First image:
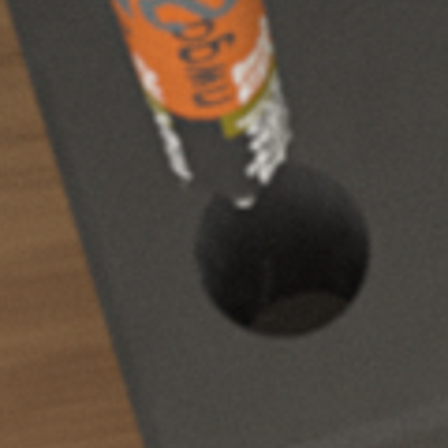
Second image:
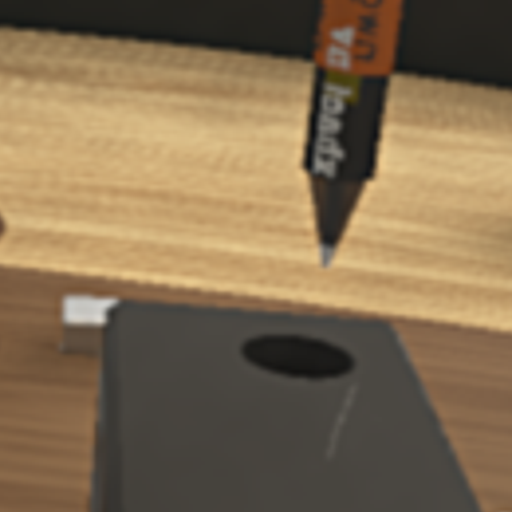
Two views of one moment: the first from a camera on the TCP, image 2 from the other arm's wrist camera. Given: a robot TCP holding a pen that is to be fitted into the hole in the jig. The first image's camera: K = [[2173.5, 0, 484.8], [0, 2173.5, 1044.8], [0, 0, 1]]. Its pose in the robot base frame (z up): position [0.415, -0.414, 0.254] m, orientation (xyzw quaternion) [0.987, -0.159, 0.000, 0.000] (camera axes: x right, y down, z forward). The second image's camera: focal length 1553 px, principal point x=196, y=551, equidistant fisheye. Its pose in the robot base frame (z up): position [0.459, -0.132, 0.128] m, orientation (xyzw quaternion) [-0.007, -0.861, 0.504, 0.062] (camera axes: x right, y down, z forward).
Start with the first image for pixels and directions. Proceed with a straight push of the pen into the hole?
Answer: Yes. It's lined up and straight, so guide it straight in.
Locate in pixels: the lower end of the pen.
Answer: x=245, y=199
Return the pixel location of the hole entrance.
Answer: x=282, y=250
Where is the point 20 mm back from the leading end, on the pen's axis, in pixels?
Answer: x=217, y=101
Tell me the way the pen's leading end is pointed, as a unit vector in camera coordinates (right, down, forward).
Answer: [0.00, 0.00, 1.00]
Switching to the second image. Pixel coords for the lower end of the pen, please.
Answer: x=325, y=267
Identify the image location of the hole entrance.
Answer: x=298, y=356
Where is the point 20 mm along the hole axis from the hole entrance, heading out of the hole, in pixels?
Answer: x=316, y=223
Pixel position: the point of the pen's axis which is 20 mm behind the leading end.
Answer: x=344, y=130
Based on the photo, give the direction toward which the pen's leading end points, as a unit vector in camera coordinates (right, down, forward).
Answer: [-0.10, 0.87, 0.49]
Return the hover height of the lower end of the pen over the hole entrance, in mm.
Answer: 13.8
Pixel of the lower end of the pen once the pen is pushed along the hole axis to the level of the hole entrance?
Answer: x=312, y=357
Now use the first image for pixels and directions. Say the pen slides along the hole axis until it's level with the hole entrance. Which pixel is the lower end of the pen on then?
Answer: x=261, y=256
